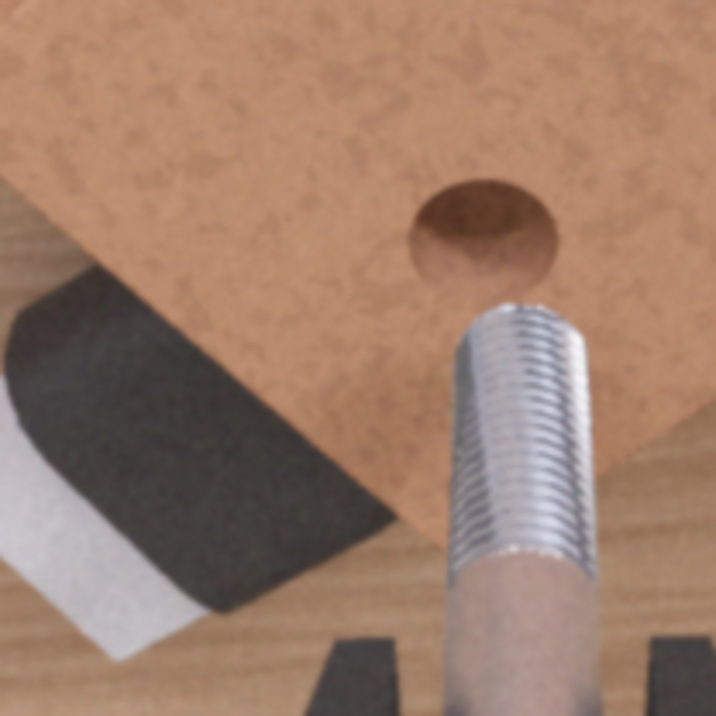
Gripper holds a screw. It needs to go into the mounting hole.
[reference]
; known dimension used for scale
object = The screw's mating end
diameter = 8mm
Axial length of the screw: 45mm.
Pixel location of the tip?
(520, 357)

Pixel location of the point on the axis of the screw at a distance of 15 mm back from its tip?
(521, 511)

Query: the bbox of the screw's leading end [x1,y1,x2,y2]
[455, 302, 585, 411]

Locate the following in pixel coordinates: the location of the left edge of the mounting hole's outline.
(408, 244)

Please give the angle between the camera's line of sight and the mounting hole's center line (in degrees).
34

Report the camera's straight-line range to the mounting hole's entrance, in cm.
14.7 cm

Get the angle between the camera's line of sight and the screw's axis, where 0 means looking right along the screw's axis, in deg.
33

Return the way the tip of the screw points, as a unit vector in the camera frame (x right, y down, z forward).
[0.01, -0.57, 0.82]

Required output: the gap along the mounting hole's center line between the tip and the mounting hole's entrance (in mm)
7.6

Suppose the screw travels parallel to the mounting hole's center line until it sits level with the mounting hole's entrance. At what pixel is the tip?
(517, 283)

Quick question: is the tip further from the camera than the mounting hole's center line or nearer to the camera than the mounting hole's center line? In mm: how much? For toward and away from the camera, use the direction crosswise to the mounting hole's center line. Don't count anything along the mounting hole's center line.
3.0 mm further

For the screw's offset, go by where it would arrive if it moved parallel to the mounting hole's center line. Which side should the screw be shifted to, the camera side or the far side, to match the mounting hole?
The camera side, 3.0 mm.

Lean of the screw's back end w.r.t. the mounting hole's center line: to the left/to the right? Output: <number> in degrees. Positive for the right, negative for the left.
-1

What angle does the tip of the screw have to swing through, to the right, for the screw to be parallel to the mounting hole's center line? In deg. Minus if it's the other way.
-1

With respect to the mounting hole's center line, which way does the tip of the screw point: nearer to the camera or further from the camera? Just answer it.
further

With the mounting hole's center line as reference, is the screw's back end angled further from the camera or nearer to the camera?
nearer
